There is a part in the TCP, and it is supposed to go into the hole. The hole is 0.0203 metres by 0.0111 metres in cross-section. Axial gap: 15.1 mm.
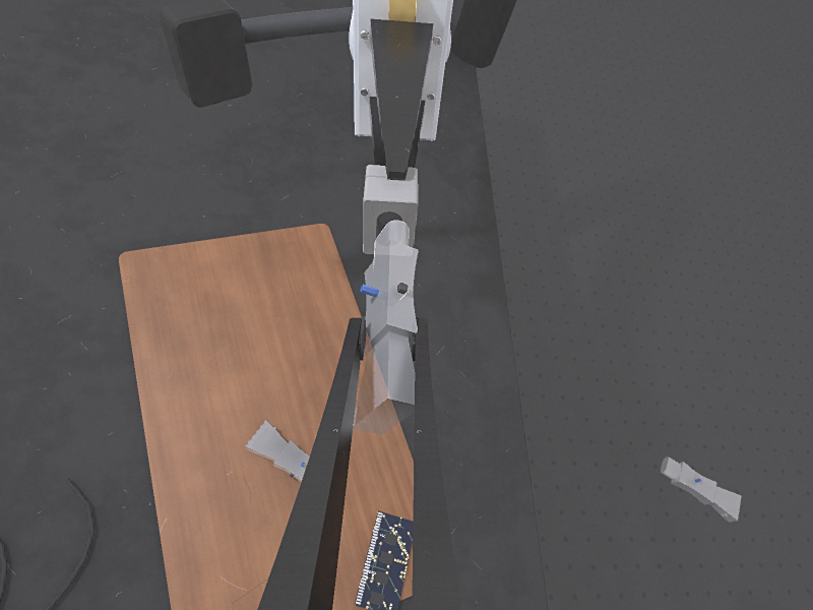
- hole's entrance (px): [389, 229]
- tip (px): [391, 234]
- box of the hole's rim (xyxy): [376, 211, 402, 246]
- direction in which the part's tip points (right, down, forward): [0.01, -0.82, 0.57]
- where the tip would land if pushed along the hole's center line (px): [392, 209]
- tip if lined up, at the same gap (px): [388, 255]

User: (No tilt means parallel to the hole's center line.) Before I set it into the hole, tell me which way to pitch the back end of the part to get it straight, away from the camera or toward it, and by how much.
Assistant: Toward the camera by 4°

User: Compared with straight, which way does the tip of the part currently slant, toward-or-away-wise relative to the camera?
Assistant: Toward the camera

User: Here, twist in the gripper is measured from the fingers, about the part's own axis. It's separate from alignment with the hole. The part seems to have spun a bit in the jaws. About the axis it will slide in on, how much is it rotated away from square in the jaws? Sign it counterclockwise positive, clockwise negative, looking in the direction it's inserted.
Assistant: -30°

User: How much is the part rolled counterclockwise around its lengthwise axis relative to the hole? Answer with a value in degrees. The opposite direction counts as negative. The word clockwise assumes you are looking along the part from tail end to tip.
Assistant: -25

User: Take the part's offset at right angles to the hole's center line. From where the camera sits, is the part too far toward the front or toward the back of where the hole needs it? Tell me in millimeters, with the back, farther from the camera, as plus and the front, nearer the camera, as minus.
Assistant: -12 mm

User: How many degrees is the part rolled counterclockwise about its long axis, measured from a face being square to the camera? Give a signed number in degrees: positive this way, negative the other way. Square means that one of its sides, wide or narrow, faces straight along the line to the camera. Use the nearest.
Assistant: -26
